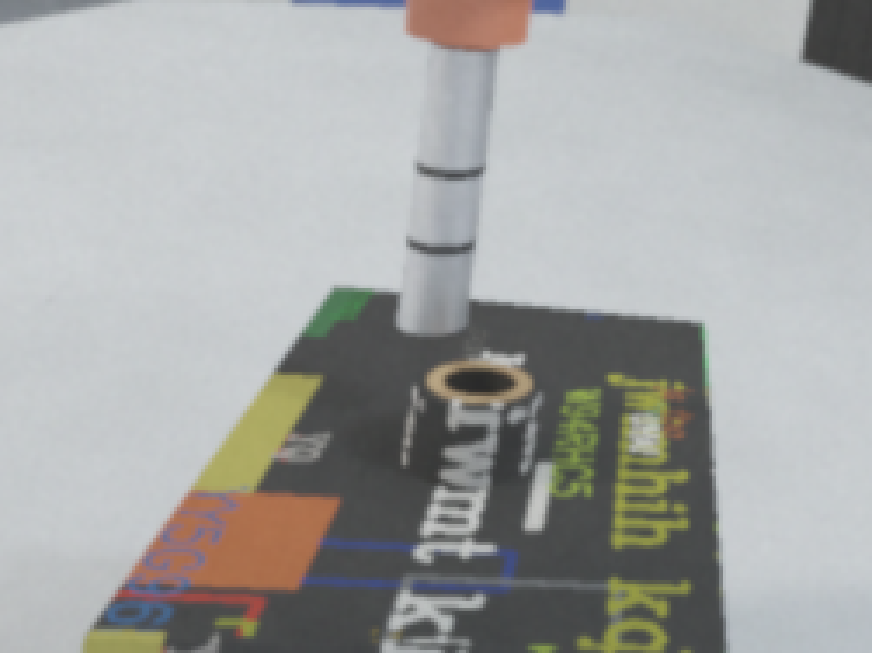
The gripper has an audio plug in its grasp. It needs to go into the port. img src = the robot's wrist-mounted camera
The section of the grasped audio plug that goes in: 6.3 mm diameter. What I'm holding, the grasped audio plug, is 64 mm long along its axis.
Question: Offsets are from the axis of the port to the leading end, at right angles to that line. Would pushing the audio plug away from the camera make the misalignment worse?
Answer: Yes
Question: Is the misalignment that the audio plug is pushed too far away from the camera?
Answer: Yes
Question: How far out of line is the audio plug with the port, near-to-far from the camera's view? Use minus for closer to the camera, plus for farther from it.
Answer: +7.9 mm
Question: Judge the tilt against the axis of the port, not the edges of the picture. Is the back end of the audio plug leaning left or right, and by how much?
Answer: Left, 2°
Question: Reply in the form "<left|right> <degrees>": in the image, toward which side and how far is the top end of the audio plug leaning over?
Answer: left 2
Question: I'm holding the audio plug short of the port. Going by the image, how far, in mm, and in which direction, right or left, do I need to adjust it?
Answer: 5.1 mm, right
